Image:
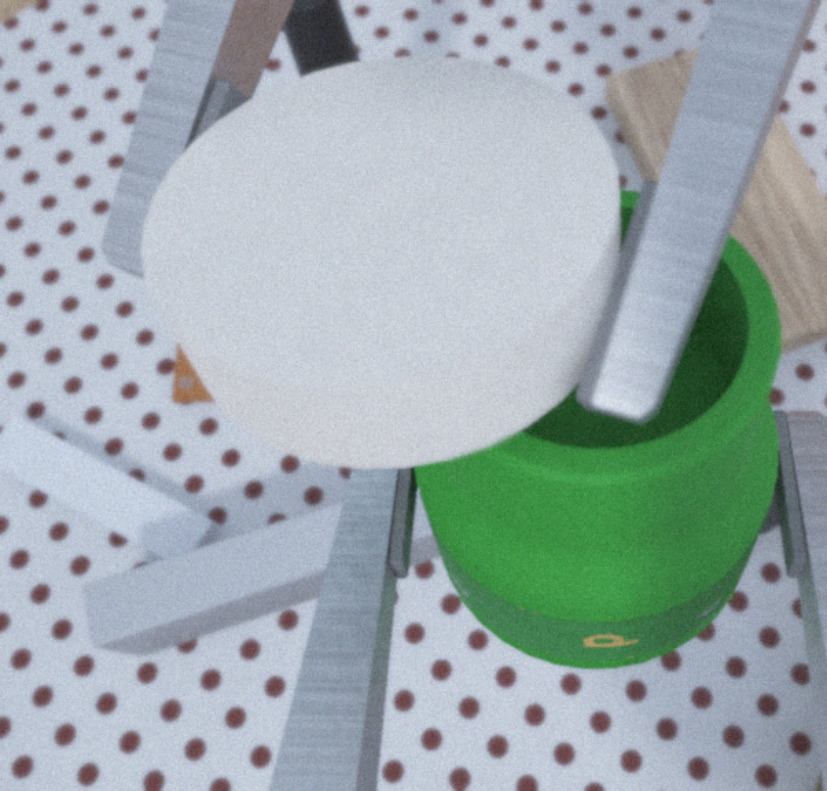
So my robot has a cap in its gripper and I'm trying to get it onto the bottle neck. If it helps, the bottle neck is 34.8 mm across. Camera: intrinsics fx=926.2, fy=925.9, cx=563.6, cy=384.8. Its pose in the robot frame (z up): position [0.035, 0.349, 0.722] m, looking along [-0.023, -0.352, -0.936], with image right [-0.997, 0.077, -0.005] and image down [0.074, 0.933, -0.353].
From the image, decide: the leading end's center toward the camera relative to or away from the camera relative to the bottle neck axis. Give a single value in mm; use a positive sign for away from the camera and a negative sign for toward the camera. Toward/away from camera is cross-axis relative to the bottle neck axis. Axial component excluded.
2.7
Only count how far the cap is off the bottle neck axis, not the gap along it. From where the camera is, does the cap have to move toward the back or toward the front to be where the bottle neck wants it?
front
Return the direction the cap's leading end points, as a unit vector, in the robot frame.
[-0.03, 0.28, -0.96]
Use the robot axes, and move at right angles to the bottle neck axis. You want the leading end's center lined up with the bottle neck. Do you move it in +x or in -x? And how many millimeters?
-x, 17.3 mm
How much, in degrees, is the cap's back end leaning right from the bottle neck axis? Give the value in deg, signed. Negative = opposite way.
-1
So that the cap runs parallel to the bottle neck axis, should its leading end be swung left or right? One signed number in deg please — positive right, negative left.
-1
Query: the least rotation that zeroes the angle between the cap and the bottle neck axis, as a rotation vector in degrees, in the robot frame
[-4, -1, 0]
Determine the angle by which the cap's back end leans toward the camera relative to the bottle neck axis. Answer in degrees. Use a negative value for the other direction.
-4
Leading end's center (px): (407, 288)
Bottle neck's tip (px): (597, 316)
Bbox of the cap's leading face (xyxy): [193, 150, 619, 470]
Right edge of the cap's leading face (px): (616, 261)
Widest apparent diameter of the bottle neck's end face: 354 px
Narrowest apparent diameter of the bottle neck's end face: 284 px
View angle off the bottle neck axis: 37 degrees
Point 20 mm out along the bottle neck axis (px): (599, 158)
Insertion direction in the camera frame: [0.02, 0.54, 0.84]
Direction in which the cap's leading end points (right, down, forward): [0.05, 0.59, 0.80]
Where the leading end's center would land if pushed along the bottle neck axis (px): (414, 314)
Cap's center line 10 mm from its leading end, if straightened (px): (387, 212)
